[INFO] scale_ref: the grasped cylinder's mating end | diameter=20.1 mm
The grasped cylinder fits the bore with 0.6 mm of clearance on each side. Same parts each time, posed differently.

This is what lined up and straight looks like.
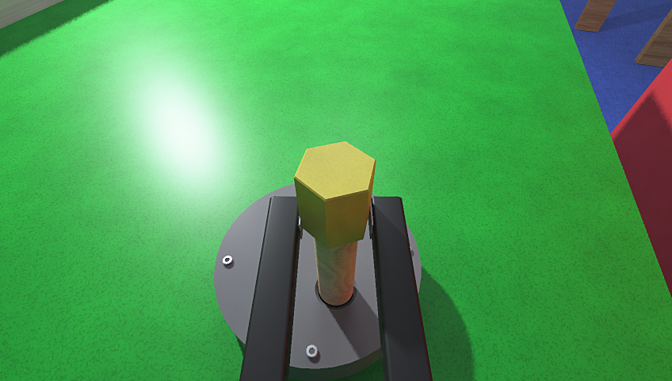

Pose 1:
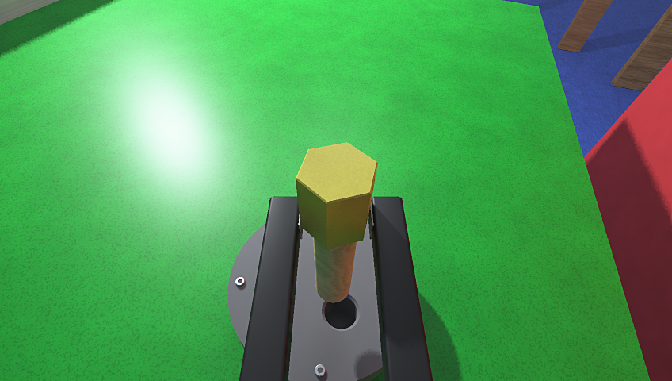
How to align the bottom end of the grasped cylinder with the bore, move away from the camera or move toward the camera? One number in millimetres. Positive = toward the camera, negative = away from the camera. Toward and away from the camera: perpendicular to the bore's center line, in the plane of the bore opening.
+3.9
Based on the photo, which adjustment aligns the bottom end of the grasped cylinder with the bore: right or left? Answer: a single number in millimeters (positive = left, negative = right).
-7.3
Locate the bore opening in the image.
x=341, y=311
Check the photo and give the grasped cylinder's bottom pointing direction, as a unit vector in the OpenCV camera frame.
[-0.02, 0.63, 0.77]

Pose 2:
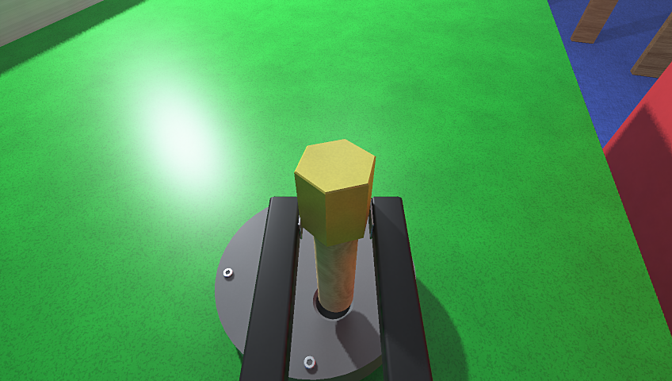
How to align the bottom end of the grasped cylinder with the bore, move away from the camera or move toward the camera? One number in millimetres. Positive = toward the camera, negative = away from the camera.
-1.5
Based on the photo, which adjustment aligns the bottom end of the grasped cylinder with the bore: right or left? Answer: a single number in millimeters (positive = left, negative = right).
+1.5
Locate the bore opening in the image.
x=333, y=300
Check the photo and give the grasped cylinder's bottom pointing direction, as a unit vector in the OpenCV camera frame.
[0.00, 0.70, 0.72]

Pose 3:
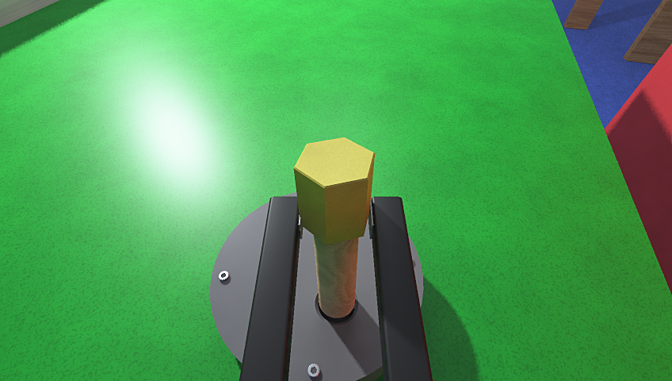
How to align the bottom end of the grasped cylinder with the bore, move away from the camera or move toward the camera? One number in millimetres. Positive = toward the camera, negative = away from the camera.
+0.5
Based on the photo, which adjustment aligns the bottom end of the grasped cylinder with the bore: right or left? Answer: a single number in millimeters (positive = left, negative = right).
+0.1
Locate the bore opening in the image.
x=336, y=302
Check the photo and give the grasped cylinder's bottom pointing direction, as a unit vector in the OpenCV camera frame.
[0.01, 0.73, 0.68]
